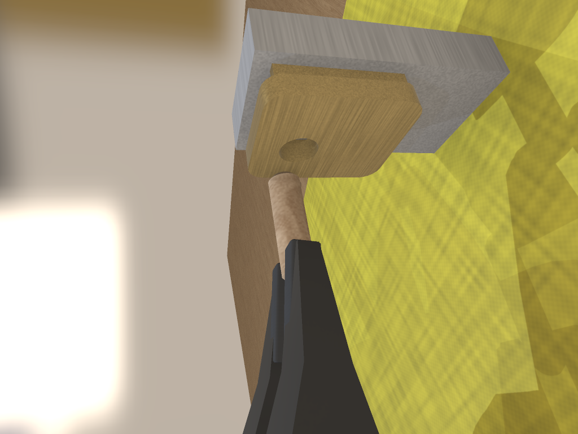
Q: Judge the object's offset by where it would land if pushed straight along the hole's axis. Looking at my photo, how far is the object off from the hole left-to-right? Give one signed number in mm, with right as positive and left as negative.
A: -6.9 mm

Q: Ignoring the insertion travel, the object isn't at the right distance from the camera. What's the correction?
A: Bring it closer to the camera.

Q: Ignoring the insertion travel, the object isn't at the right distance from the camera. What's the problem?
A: It's too far from the camera.
